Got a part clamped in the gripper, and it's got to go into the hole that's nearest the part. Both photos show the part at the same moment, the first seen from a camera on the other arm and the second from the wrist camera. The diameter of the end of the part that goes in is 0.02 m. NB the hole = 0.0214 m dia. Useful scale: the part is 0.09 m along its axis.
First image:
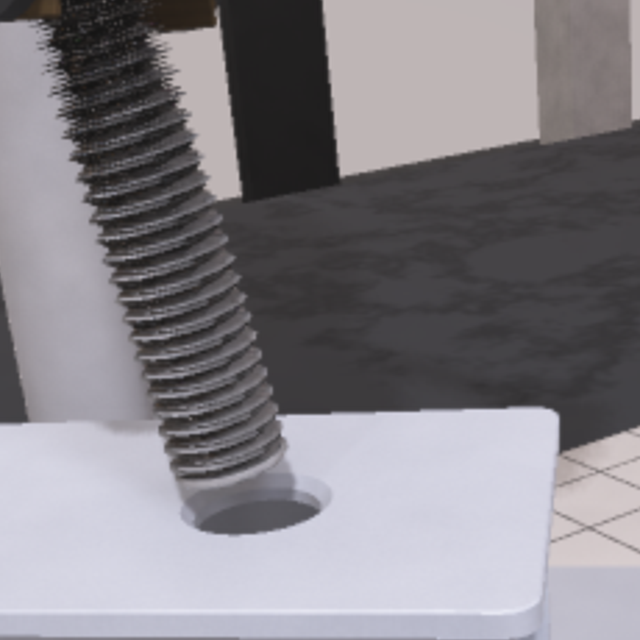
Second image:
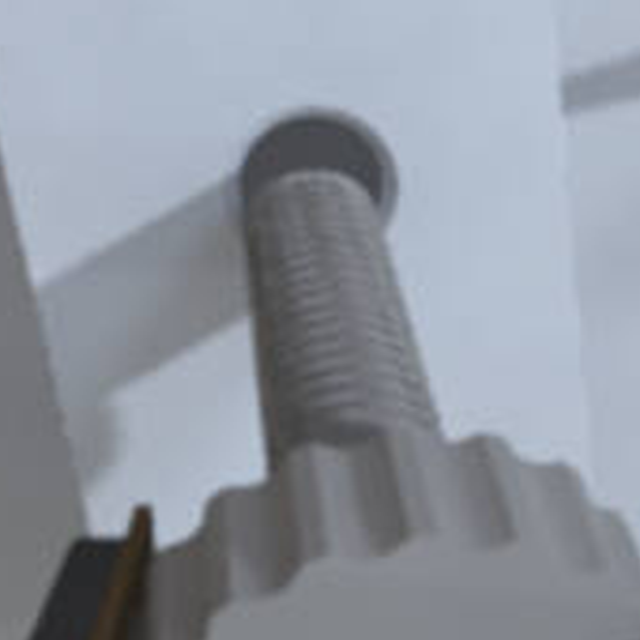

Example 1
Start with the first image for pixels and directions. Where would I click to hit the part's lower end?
(232, 464)

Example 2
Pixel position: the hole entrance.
(256, 502)

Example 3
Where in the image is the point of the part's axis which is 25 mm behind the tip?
(187, 322)

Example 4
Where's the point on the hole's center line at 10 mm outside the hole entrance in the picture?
(248, 446)

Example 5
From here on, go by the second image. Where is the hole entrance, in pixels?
(311, 189)

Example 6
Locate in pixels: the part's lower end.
(311, 229)

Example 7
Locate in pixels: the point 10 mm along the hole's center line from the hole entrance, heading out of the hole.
(314, 214)

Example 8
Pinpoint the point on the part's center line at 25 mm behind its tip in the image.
(330, 326)

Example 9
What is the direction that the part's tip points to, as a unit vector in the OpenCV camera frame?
[-0.14, -0.48, 0.87]

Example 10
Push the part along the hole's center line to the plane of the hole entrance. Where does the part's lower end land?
(309, 213)

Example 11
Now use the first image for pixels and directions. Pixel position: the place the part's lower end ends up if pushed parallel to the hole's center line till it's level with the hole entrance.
(237, 500)

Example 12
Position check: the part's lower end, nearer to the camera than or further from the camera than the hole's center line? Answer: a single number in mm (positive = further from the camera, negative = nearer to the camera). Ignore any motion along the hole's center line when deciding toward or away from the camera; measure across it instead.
2

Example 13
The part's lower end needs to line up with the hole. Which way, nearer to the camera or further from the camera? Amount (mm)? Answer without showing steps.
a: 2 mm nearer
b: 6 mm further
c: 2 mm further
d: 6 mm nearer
a

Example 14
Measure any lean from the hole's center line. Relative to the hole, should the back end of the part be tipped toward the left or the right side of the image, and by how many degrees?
Toward the right side, 8.5 degrees

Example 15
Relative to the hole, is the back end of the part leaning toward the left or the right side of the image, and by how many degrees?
Toward the left side, 8.5 degrees

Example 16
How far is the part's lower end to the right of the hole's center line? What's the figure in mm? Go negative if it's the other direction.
-3

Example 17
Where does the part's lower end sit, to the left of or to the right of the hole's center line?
Left

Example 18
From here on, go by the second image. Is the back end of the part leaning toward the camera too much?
No
